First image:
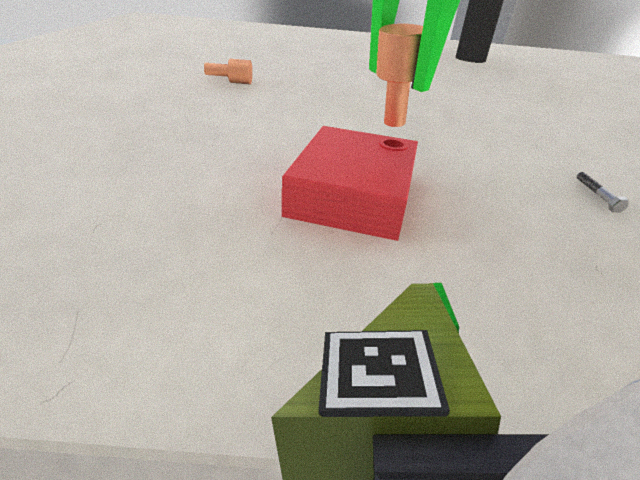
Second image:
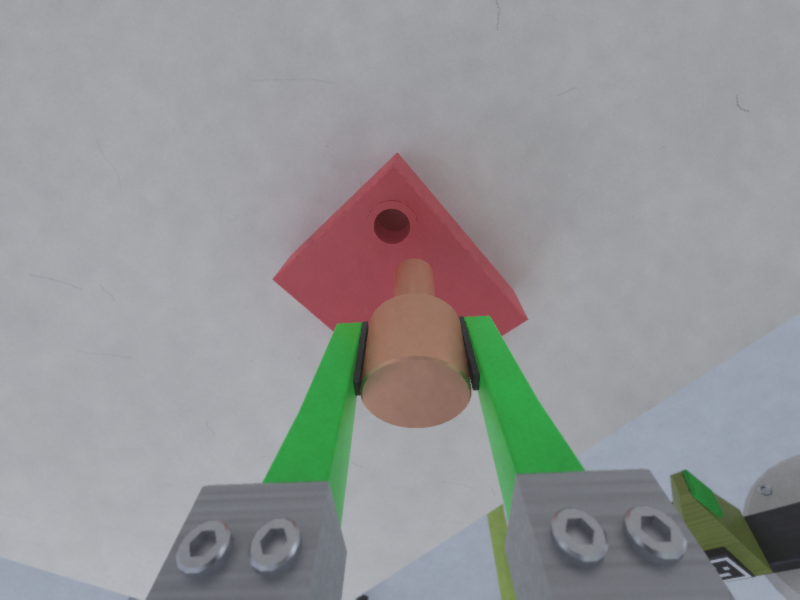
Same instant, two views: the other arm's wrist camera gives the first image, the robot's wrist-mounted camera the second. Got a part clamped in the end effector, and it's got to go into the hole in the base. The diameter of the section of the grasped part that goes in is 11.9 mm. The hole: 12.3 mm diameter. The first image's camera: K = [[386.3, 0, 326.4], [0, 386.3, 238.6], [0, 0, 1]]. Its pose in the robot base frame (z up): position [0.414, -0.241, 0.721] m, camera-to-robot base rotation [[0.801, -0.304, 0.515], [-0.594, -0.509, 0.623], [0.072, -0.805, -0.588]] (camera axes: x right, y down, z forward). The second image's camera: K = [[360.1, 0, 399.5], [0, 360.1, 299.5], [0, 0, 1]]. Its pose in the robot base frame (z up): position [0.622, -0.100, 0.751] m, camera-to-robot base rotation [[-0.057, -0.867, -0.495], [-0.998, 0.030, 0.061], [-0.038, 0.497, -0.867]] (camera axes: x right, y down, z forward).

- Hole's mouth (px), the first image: (393, 143)
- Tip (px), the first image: (394, 122)
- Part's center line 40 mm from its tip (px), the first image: (402, 43)
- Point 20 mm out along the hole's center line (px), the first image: (399, 110)
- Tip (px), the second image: (413, 275)
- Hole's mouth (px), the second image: (391, 226)
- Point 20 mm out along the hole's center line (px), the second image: (387, 249)
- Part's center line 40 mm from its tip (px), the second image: (415, 373)
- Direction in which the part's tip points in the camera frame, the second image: [0.02, -0.60, 0.80]
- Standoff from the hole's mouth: 17 mm
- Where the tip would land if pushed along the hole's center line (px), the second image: (414, 254)
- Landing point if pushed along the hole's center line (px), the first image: (389, 150)
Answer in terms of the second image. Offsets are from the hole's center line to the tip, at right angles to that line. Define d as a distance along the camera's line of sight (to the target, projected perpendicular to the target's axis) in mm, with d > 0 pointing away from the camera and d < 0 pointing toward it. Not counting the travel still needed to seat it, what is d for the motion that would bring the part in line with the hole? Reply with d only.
-9
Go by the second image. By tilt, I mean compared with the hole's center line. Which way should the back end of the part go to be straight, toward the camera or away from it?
Toward the camera, by 7°.
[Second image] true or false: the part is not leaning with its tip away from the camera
true
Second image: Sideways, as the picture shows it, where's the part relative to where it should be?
Too far right
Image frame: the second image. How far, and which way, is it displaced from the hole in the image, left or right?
8 mm right
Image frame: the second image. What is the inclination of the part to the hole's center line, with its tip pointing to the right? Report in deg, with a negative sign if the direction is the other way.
-1
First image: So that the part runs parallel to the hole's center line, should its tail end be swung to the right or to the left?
Right
